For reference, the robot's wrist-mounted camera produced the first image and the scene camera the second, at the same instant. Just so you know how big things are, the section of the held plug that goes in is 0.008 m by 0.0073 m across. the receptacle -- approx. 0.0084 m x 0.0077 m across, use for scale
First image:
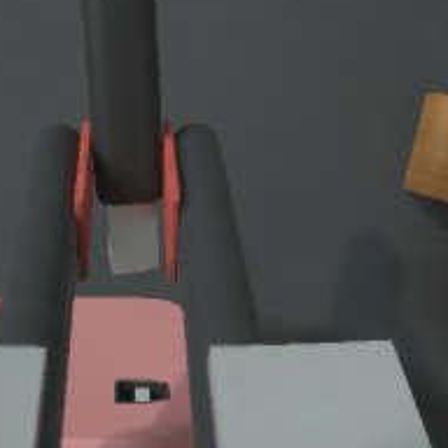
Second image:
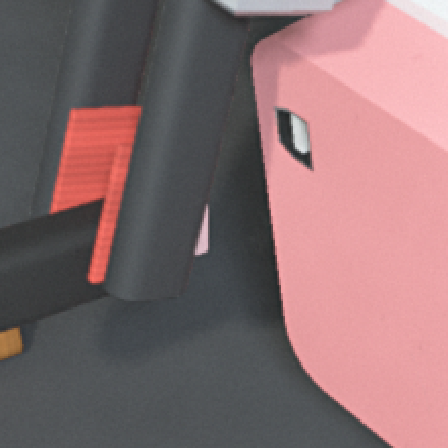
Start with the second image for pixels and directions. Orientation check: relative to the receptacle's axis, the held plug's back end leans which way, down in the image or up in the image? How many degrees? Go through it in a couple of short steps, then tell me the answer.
Leading end at (193, 217)
30 mm back along its center line: (23, 273)
If it were straight, that would be at (20, 309)
The difference has a component of 30.9 px up in the image
At about 7.13 px/mm, that's 30.9 / 7.13 = 4.3 mm
Its back end leans asin(4.3 / 30) = 8° that way, so its leading end points down in the image
So: Up, 8°
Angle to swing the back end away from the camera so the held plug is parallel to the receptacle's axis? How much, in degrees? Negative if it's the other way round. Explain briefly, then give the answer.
If it were straight, the held plug would be seen about 67° from end-on
It's seen about 56° from end-on
Its back end leans 67 - 56 = 11° towards the camera, so its leading end points away from the camera
So: 11
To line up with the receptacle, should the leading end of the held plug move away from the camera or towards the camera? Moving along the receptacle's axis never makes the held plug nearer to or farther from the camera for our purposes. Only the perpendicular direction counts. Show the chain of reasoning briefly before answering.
The second image: leading end at (193, 217), receptacle at (293, 135)
The first image: leading end at (133, 261), receptacle at (142, 391)
Let g be the gap along the axis, d the offset away from the second image's camera, and s the offset downward in the second image
s ≈ 4.0 mm
In the second image it looks 18.8 mm out along the axis: 0.89 g + 0.45 d = 18.8
In the first image it looks -1.4 mm across the axis (right is positive): 0.74 d - 0.67 s = -1.4
Solving: g = 20.2 mm, d = 1.7 mm
So: Towards
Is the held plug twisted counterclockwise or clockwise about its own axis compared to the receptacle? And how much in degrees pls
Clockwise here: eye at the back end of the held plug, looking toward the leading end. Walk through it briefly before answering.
Across its leading end, its midline runs from (193, 241) to (193, 193)
Matched to the receptacle, that would run from (191, 241) to (195, 194)
So it's rolled about 5° counterclockwise
So: Counterclockwise, 5°
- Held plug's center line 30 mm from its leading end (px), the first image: (121, 71)
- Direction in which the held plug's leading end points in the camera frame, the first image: [0.07, 0.93, 0.35]
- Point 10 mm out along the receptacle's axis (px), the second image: (240, 162)
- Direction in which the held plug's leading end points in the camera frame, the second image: [0.73, -0.27, 0.63]
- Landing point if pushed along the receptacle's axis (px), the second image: (301, 160)
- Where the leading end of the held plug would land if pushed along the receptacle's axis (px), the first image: (133, 381)
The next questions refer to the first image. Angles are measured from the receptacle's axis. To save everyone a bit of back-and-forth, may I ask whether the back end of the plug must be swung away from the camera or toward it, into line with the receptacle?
Away
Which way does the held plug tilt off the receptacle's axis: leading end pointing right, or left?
Right
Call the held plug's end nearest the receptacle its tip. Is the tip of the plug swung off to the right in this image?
Yes.
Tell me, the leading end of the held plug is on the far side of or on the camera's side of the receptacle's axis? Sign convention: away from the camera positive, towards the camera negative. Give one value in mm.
4.1
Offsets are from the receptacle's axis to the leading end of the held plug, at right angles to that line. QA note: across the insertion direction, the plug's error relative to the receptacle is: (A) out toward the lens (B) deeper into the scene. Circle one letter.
B
